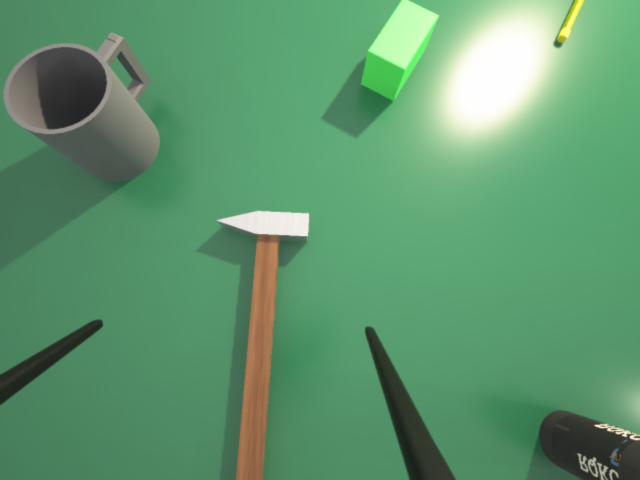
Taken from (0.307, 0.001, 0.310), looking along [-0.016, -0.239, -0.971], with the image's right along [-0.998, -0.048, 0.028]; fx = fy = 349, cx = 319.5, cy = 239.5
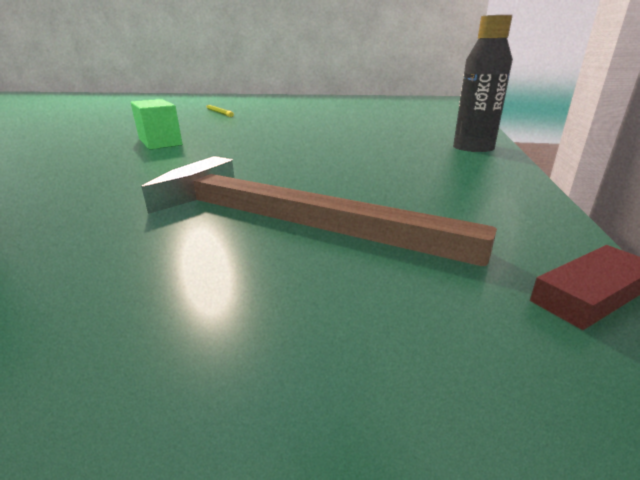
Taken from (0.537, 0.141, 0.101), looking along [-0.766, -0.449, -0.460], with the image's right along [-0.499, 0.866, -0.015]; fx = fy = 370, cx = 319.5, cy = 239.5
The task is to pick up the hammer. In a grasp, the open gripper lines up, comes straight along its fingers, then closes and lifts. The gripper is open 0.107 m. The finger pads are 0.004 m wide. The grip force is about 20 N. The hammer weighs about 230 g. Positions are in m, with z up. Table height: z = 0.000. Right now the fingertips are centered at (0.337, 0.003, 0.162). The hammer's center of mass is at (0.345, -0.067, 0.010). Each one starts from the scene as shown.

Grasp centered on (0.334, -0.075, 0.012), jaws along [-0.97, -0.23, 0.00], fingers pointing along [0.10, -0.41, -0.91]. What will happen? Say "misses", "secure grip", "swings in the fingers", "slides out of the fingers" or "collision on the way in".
secure grip

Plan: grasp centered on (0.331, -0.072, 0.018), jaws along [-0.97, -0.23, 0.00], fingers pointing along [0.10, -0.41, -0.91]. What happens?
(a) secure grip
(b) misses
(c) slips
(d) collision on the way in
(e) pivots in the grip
c

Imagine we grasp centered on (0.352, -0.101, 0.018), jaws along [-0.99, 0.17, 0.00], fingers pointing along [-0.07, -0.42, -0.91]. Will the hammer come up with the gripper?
No

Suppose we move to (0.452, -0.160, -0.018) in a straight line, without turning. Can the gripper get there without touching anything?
No

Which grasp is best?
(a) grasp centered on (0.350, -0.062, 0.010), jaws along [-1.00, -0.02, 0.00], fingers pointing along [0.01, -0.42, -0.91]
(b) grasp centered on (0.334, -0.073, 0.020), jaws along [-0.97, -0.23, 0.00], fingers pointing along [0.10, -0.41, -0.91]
(a)

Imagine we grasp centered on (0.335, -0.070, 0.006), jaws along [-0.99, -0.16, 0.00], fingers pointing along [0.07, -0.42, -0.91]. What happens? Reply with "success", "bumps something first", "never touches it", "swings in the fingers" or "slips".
success
